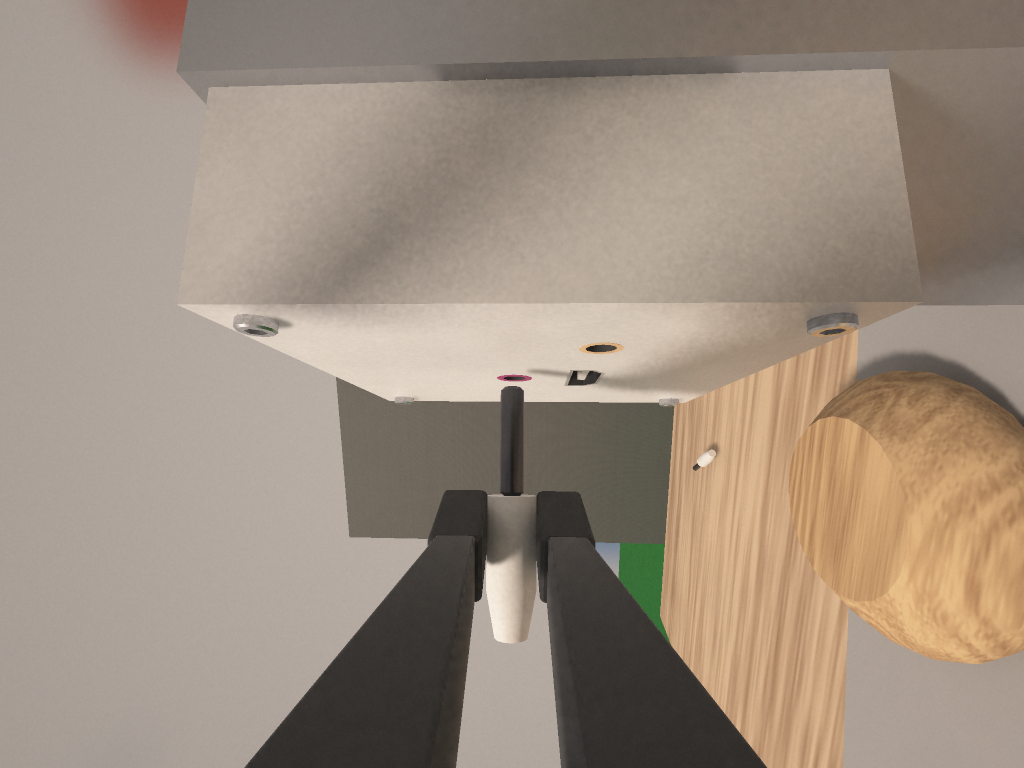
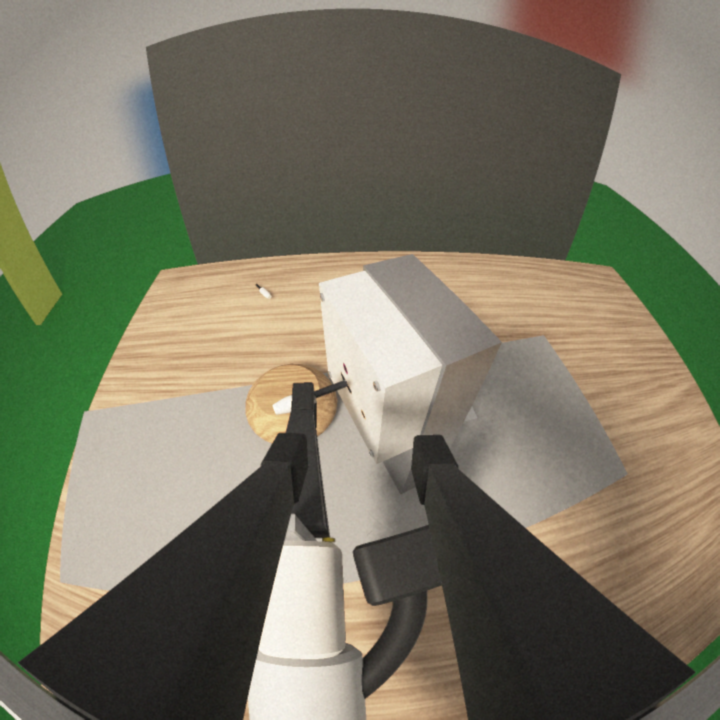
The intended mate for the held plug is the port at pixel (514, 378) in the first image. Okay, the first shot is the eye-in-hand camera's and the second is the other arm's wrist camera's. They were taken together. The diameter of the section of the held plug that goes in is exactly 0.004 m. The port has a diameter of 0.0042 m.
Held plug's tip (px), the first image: [512, 387]
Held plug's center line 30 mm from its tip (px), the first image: [511, 573]
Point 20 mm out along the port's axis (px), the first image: [513, 485]
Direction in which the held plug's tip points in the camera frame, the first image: [0.01, -0.98, 0.18]
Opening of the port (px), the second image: [345, 368]
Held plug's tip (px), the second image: [346, 383]
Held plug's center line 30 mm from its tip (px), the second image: [291, 403]
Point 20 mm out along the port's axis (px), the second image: [310, 381]
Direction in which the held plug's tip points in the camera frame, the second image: [0.90, -0.33, 0.27]
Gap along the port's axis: 3.3 mm
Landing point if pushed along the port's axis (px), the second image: [352, 380]
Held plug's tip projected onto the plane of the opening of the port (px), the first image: [512, 368]

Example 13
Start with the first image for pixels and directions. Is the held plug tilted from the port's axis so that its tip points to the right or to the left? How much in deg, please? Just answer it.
0°

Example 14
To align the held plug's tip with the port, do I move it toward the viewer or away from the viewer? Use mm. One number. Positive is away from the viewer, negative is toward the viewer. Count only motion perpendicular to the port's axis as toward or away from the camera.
9.0
